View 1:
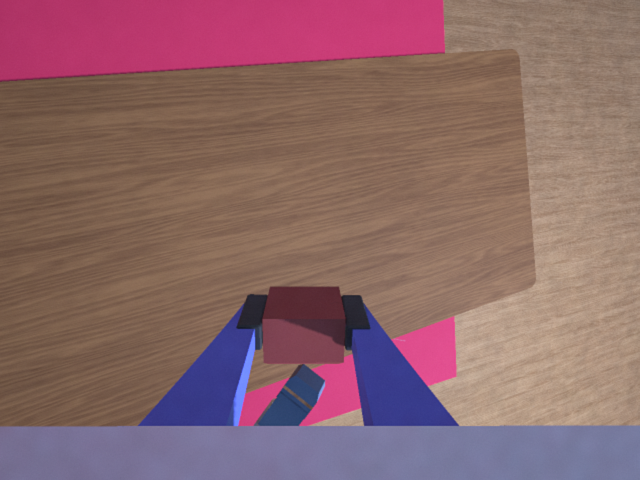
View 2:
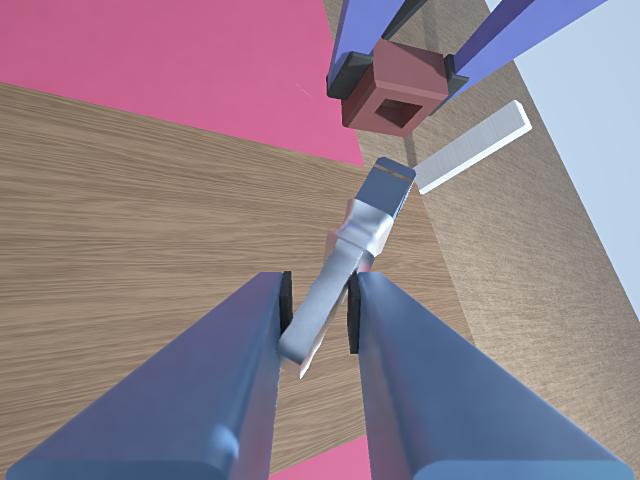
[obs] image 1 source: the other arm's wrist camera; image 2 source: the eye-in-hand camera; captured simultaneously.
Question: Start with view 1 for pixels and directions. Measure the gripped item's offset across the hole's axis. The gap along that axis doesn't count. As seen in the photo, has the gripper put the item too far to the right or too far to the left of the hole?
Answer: It has put it too far to the right.
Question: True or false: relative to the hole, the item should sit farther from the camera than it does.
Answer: False
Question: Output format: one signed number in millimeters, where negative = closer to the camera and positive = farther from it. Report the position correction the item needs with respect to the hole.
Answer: -5.9
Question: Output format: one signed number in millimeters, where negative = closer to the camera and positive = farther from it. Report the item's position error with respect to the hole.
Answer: 5.9
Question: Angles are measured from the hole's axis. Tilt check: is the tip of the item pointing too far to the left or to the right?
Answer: right
